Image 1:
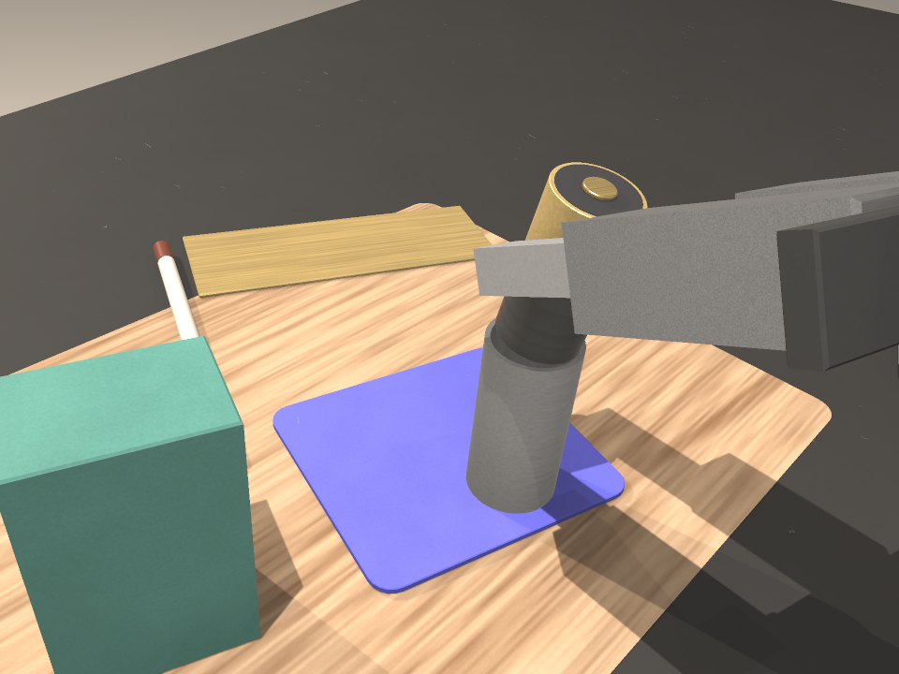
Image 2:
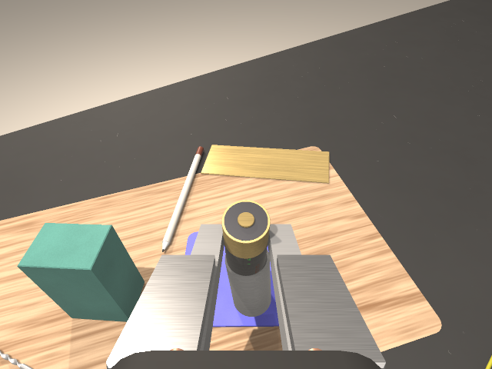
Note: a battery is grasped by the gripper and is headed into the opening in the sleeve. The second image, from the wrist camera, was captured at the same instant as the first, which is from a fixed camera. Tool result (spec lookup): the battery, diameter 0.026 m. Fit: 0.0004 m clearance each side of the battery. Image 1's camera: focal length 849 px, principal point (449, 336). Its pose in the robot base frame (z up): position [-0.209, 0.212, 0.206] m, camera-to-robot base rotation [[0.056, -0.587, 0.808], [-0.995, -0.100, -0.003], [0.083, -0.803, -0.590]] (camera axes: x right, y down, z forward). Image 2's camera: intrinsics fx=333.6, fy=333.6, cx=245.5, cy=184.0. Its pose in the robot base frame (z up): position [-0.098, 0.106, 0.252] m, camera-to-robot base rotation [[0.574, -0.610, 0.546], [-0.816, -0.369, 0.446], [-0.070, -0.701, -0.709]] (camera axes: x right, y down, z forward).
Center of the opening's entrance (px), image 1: (535, 339)
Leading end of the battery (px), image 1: (538, 332)
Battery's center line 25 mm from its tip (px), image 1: (566, 267)
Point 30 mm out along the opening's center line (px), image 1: (551, 251)
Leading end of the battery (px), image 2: (246, 256)
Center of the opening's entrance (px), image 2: (247, 257)
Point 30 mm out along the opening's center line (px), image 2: (243, 230)
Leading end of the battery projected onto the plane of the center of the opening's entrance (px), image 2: (246, 259)
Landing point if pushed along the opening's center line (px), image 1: (536, 342)
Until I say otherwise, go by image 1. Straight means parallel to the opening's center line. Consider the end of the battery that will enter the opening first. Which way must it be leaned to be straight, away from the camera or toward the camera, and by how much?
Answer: Toward the camera, 5.0°
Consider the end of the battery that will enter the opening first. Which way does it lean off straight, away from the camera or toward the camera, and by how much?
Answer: Away from the camera, 5.0°
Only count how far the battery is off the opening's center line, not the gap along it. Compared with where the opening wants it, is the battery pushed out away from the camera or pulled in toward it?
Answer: Pulled in
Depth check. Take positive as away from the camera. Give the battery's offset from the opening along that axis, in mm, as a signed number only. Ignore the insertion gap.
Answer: -1
